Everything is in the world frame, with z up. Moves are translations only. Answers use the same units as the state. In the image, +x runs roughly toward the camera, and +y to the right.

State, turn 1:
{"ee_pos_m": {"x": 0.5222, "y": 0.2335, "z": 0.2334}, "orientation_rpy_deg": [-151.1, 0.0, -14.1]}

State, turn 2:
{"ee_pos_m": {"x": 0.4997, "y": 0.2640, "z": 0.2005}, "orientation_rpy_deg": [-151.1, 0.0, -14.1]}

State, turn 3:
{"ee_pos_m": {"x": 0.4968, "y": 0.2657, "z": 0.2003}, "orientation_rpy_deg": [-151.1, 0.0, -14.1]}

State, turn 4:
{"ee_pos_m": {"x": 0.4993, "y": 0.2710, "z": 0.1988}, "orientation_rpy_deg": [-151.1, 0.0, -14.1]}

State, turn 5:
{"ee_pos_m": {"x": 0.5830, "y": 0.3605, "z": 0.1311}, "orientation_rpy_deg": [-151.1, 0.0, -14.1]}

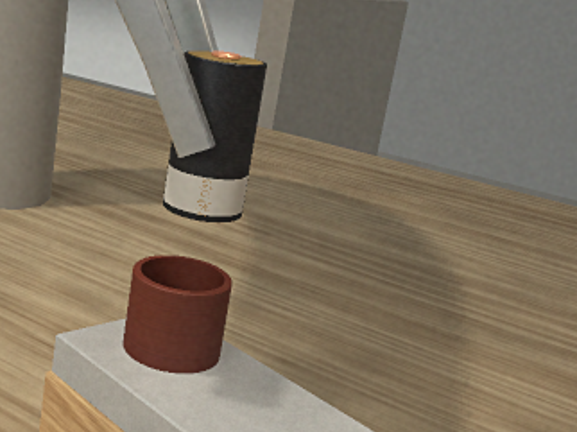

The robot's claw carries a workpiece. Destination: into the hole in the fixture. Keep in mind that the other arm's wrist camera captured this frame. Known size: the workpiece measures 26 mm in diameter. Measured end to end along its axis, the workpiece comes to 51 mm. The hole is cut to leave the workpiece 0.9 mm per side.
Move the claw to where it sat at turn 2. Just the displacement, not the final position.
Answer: {"x": -0.0833, "y": -0.0965, "z": 0.0694}
